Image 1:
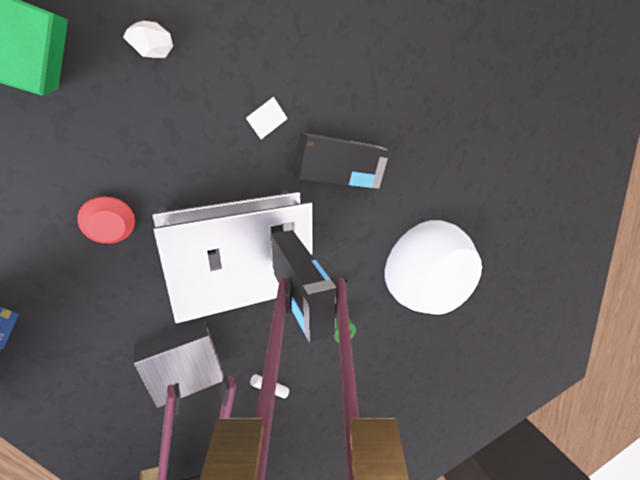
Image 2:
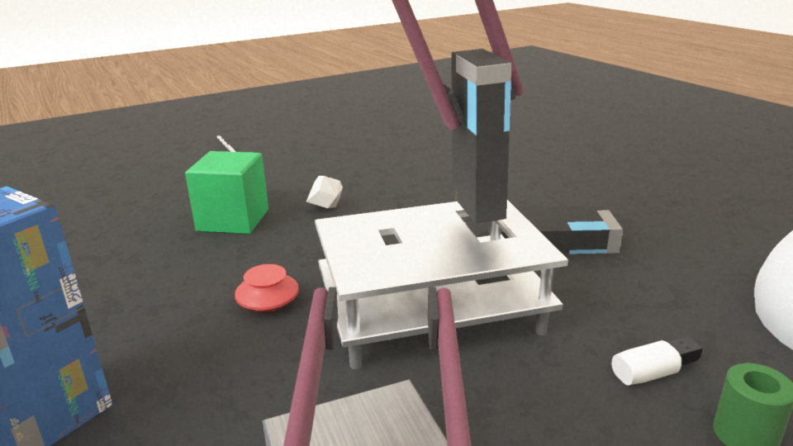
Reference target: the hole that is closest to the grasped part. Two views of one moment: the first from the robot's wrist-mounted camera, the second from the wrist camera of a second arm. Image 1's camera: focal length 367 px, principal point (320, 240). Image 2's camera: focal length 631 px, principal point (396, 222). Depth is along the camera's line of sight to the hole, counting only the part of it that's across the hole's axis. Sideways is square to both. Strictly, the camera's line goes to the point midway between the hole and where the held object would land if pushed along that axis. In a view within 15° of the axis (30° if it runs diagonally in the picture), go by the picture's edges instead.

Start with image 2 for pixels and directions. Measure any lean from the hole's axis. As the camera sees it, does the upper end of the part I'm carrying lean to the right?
No
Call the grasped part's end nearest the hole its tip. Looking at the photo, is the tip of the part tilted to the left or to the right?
To the right.
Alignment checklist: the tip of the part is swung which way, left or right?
right
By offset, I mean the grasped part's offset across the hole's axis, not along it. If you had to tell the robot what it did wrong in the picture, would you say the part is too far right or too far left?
I'd say it's too far left.
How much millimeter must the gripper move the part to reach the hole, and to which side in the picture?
2.9 mm to the right
